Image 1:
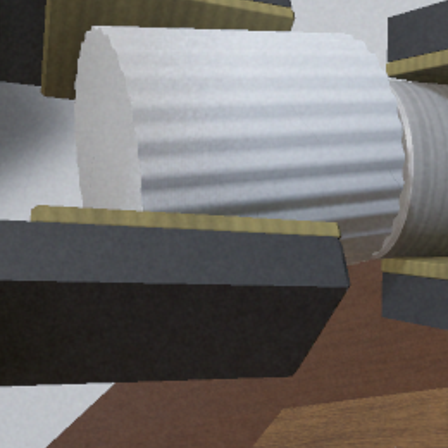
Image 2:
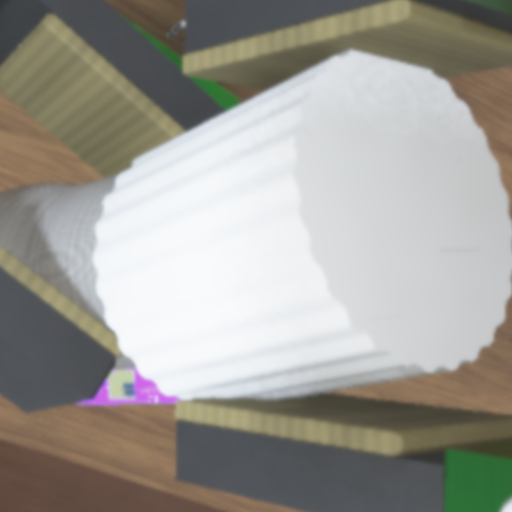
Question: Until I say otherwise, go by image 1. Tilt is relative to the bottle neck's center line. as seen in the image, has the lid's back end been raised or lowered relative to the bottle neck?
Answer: it's been lowered.

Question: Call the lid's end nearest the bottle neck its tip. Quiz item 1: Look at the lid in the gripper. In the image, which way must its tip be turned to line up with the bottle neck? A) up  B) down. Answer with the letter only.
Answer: B

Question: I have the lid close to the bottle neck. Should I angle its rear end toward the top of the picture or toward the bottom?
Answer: Top

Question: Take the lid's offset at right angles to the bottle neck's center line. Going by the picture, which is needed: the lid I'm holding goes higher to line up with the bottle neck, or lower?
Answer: lower

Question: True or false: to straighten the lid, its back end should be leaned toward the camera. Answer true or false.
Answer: false

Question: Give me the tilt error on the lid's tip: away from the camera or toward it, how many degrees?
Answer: Away from the camera, 4.8°

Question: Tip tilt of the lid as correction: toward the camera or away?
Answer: As correction, the tip should be tilted 4.8° toward the camera.
